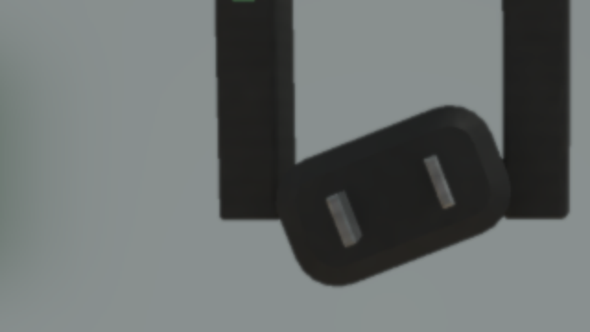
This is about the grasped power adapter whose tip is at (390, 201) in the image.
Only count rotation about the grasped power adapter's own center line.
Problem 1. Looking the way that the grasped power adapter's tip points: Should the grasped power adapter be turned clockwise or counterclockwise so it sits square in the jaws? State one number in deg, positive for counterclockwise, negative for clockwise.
21
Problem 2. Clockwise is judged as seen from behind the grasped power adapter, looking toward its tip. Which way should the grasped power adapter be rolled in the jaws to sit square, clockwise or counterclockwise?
Counterclockwise
